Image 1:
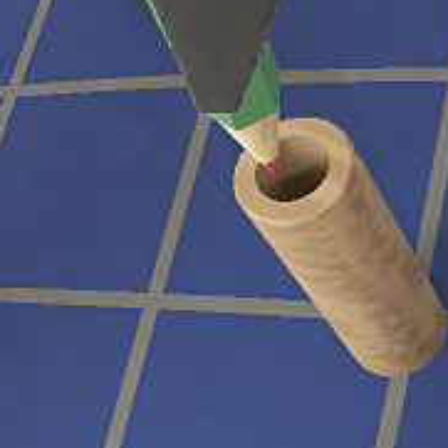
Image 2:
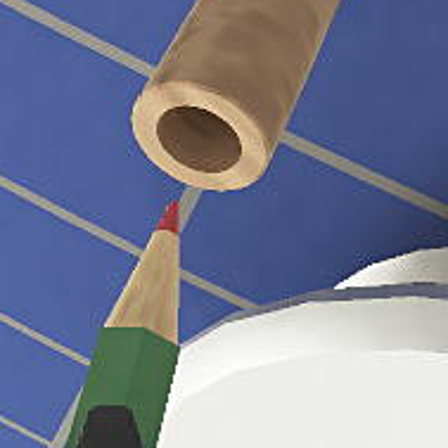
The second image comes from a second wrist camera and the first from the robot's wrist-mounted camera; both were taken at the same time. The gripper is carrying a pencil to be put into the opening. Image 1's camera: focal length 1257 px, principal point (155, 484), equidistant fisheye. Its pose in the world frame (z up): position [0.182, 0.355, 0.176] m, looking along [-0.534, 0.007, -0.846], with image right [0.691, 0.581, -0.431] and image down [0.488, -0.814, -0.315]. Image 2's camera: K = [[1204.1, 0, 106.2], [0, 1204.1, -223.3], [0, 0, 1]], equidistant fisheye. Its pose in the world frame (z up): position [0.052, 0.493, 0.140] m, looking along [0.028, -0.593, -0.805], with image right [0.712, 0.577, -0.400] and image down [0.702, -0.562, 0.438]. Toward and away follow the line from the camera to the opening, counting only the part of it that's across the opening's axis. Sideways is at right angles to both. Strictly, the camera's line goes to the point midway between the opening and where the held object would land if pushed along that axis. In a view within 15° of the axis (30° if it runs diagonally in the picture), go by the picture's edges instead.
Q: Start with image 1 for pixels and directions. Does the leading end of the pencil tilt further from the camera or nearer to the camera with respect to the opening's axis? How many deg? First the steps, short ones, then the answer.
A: If it were straight, the pencil would be seen about 39° from end-on
It's seen about 29° from end-on
Its back end leans 39 - 29 = 10° nearer to the camera, so its leading end points further from the camera
=> 10° further
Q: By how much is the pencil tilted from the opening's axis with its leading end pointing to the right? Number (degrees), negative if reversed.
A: -6
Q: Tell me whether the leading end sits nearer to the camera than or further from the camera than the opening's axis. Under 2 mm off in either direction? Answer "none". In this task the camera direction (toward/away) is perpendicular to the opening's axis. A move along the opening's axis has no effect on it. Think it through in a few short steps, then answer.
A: Image 1: leading end at (273, 170), opening at (292, 167)
Image 2: leading end at (174, 203), opening at (198, 140)
Let g be the gap along the axis, d the offset away from image 1's camera, and s the offset to the right in image 1
s ≈ -2.1 mm
In image 1 it looks 1.0 mm out along the axis: 0.62 g + 0.78 d + 0.01 s = 1.0
In image 2 it looks 7.5 mm out along the axis: 0.75 g - 0.5 d - 0.45 s = 7.5
Solving: g = 6.3 mm, d = -3.7 mm
=> Nearer
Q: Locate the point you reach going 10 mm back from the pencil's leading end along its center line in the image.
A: (257, 131)
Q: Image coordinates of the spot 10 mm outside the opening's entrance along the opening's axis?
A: (263, 125)
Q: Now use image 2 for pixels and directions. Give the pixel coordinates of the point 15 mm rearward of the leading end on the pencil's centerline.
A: (145, 317)
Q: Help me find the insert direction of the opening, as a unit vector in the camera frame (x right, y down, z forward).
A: [0.40, -0.44, 0.80]
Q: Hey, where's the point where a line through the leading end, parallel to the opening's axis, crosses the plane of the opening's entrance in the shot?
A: (194, 165)
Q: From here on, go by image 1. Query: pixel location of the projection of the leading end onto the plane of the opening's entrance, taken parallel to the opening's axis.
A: (291, 196)
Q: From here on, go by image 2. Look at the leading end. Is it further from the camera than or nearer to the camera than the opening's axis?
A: Further
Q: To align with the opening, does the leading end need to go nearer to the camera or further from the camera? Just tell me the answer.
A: Nearer
